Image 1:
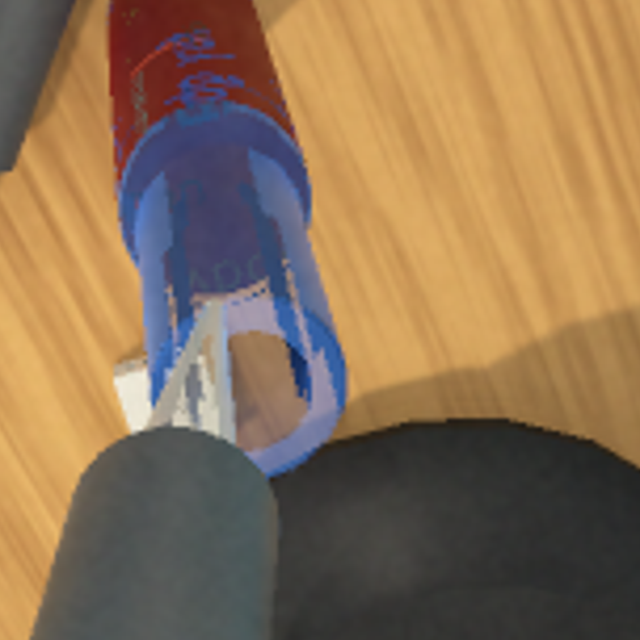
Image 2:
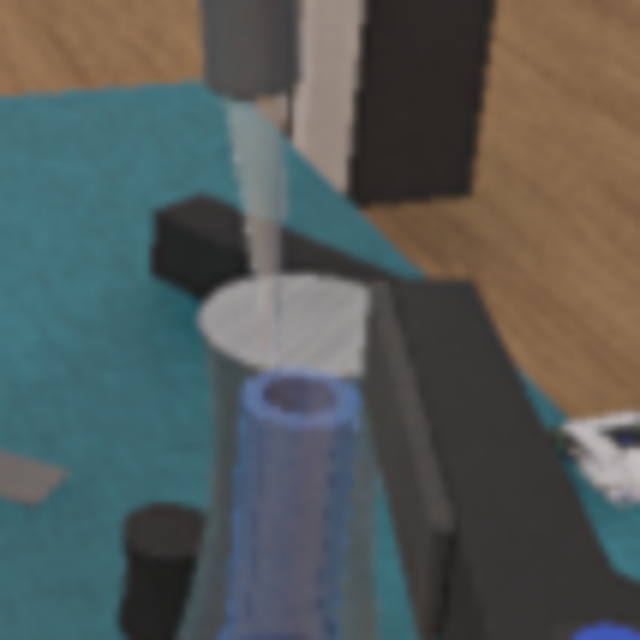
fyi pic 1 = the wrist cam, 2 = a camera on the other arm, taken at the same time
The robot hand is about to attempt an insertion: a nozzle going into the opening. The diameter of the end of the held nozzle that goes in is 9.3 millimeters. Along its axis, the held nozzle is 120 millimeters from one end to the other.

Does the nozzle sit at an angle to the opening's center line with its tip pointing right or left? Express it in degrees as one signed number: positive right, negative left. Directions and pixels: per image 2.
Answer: +7.2

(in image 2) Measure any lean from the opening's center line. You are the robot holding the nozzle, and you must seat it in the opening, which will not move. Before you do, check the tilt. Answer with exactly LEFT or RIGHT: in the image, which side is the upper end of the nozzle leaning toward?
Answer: LEFT

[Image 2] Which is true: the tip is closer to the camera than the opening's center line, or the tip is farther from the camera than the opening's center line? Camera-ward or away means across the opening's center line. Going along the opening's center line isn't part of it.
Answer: farther

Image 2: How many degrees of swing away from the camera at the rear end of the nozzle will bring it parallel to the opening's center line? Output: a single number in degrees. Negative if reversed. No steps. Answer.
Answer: -1.0

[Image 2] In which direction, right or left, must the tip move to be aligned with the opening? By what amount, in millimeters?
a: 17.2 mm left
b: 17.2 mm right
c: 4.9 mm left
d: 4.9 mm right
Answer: d

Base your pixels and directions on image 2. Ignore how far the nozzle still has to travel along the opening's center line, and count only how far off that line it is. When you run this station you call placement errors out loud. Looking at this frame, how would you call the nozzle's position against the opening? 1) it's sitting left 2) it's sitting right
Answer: 1

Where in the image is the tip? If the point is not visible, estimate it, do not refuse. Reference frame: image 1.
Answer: (213, 310)

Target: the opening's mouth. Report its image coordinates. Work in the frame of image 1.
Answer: (249, 392)

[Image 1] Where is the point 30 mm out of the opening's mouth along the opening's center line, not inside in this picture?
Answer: (277, 545)

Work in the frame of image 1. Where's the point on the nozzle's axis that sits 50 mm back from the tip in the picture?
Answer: (167, 560)

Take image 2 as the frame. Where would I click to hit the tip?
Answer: (272, 352)

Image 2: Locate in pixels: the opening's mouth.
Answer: (301, 395)

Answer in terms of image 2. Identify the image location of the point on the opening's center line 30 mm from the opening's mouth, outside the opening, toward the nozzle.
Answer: (316, 216)

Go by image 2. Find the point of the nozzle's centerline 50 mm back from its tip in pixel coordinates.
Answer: (251, 45)

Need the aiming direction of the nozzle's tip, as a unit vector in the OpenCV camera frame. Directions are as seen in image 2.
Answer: [0.10, 0.91, 0.41]

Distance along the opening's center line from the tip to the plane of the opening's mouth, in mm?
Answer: 2.6 mm

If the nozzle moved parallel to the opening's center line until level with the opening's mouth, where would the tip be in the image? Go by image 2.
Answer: (271, 367)

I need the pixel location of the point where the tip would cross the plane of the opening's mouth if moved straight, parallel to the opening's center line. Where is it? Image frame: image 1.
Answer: (212, 299)

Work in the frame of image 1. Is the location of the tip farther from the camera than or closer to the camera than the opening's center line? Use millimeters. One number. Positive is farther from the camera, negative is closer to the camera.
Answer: -9.2
